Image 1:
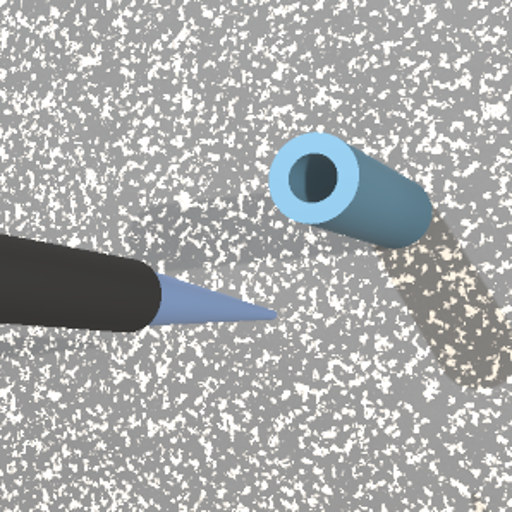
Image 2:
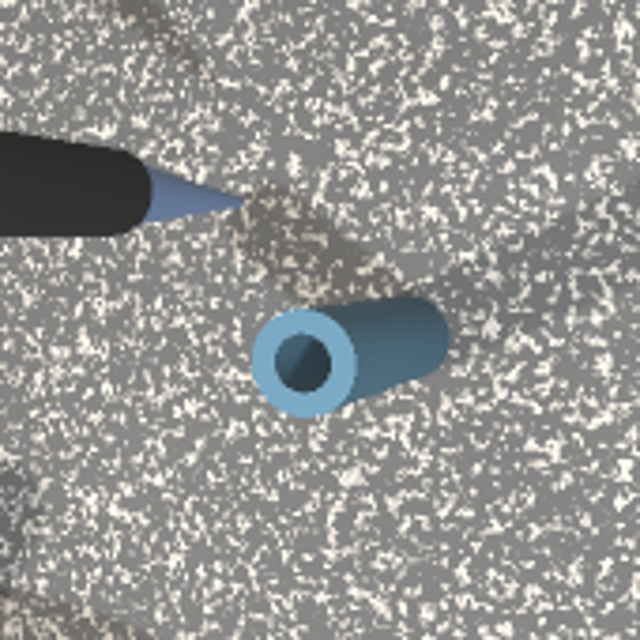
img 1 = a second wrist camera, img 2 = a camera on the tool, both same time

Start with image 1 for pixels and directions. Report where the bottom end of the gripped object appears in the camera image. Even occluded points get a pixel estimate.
(272, 315)

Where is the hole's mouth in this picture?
(312, 178)

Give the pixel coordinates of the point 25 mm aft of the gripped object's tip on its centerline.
(209, 306)

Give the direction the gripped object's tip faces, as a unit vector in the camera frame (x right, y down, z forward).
[0.55, 0.06, 0.83]

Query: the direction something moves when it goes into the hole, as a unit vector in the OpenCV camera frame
[0.49, 0.02, 0.87]

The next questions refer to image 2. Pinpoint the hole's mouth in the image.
(302, 363)

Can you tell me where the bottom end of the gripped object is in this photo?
(238, 202)

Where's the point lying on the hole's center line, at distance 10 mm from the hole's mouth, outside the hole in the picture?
(281, 368)

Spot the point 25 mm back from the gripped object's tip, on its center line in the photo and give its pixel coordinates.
(183, 197)

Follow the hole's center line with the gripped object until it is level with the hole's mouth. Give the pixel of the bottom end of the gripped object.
(264, 204)

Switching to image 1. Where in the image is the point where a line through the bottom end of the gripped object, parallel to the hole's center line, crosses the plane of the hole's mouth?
(292, 315)

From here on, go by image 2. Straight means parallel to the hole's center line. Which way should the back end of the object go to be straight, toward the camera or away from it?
Away from the camera, by 4.1°.

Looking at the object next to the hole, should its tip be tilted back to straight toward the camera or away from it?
Its tip should be tilted back toward the camera.

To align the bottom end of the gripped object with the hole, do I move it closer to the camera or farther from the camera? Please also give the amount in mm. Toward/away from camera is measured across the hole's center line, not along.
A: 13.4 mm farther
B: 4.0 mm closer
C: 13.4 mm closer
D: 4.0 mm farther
B

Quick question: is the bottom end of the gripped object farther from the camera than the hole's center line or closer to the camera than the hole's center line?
Farther

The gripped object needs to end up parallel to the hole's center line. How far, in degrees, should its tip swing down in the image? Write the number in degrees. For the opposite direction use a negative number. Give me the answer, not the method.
+0.8
